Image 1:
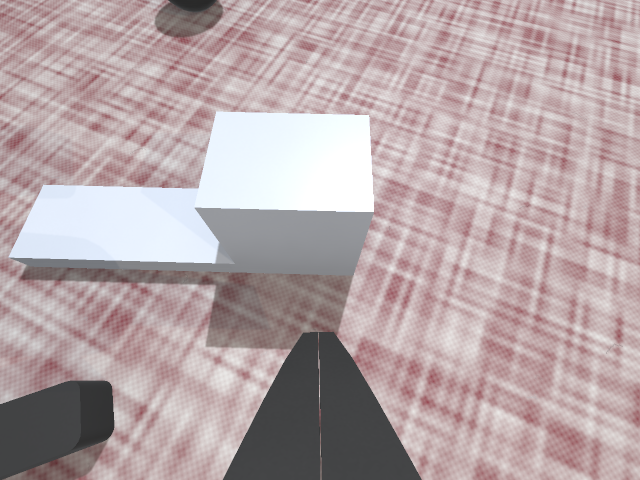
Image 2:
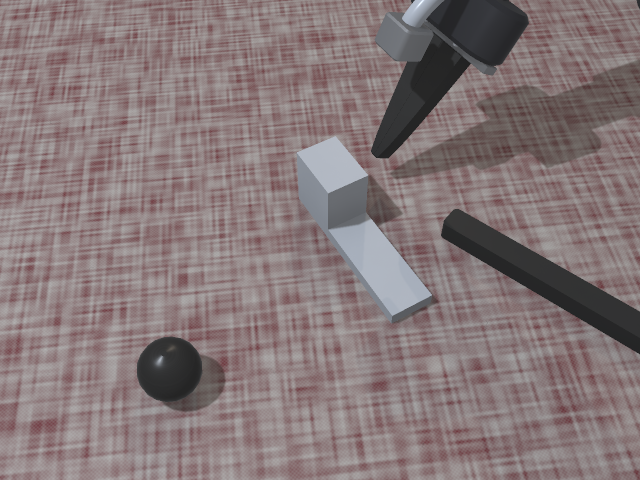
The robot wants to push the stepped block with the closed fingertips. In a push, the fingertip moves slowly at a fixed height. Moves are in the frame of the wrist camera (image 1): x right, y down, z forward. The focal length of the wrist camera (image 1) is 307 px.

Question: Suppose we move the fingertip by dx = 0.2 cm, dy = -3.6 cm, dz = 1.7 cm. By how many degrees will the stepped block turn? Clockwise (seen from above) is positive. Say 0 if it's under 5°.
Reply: -9
